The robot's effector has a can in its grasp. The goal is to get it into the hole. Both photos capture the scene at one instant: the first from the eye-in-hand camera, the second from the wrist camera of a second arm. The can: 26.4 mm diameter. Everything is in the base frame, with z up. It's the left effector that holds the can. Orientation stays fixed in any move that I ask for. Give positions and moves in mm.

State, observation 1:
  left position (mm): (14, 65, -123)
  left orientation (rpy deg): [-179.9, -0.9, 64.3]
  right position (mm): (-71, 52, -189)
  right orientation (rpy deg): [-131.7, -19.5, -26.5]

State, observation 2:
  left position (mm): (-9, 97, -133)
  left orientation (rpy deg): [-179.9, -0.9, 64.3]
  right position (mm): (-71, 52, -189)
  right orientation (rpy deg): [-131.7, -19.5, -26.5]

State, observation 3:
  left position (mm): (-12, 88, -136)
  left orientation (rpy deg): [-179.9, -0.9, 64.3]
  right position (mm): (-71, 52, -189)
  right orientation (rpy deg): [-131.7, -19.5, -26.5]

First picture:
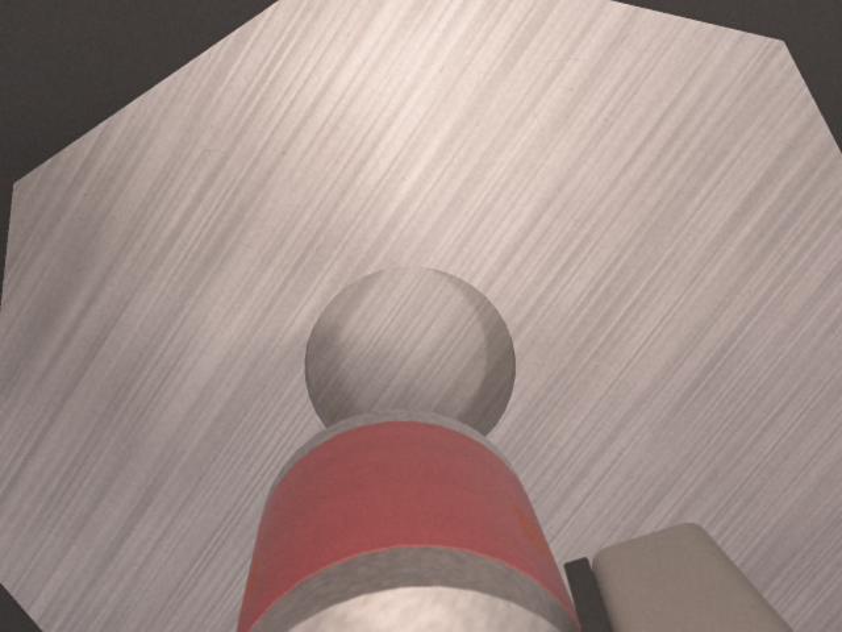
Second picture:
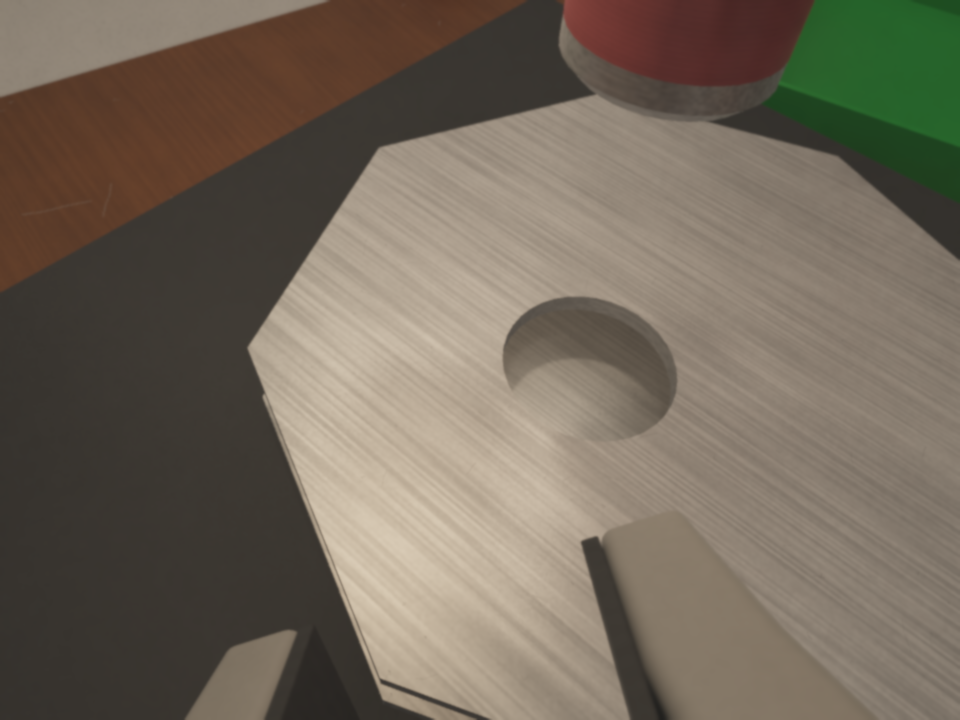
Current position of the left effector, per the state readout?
(-12, 88, -136)
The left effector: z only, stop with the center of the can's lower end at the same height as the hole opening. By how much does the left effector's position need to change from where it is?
(0, 0, -64)
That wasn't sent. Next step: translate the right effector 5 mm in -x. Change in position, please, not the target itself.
(-5, 0, 0)
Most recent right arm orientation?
[-131.7, -19.5, -26.5]
